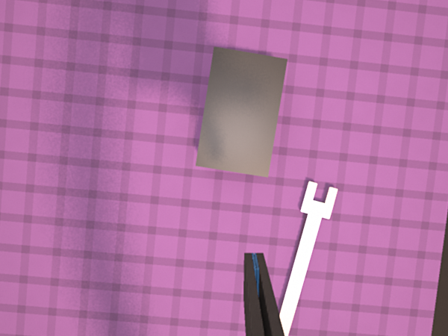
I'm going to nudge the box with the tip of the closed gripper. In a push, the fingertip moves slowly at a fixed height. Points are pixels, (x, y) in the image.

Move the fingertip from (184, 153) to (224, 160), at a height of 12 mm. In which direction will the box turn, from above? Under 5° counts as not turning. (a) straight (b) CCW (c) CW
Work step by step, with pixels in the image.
In the image, it goes mostly right.
The center of mass is at (240, 115).
The push's line passes below the center of mass.
Pushing right, below the center of mass, turns it counterclockwise.
Answer: b
